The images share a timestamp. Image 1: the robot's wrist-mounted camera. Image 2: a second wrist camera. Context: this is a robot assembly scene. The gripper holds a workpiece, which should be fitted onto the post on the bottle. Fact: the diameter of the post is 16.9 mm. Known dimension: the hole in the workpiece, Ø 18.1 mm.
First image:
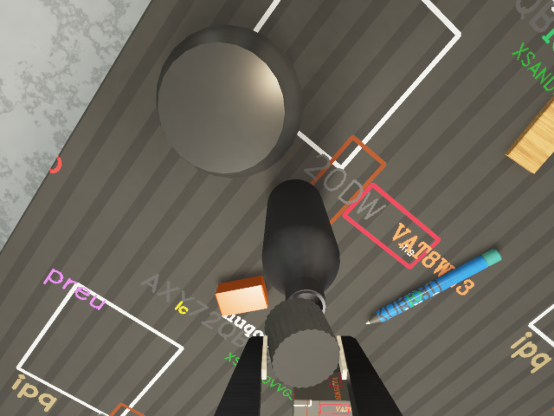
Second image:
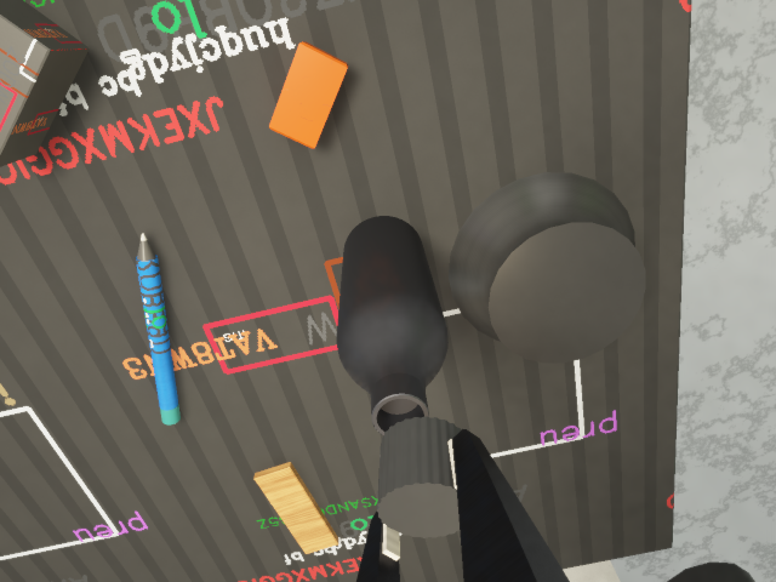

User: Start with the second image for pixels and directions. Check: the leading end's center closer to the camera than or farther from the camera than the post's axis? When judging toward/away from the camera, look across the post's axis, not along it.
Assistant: closer
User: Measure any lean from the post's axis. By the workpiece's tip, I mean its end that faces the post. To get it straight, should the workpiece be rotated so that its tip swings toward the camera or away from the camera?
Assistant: Away from the camera
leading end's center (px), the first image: (294, 324)
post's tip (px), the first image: (306, 307)
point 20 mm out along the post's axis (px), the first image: (309, 340)
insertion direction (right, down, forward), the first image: [0.00, -0.35, 0.94]
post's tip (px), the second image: (400, 417)
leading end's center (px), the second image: (424, 445)
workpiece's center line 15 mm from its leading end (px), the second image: (425, 497)
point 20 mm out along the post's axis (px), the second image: (405, 469)
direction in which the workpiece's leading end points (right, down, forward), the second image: [0.03, -0.59, 0.81]
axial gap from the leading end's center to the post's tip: 14.3 mm
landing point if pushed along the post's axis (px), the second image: (418, 410)
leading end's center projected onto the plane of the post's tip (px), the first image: (293, 302)
